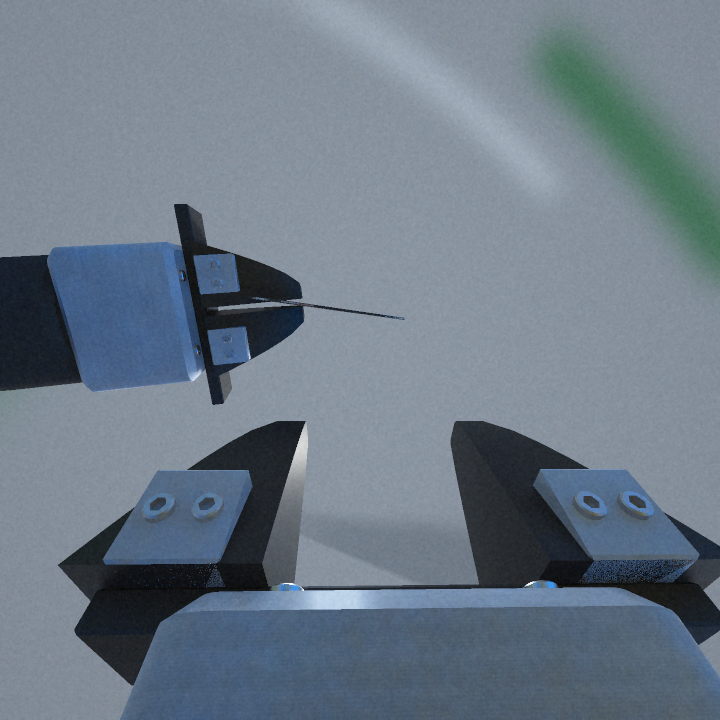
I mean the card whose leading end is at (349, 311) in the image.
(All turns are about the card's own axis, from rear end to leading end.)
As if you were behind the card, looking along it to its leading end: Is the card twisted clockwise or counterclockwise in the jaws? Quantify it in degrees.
14 degrees counterclockwise
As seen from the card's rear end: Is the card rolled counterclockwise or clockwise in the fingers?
counterclockwise
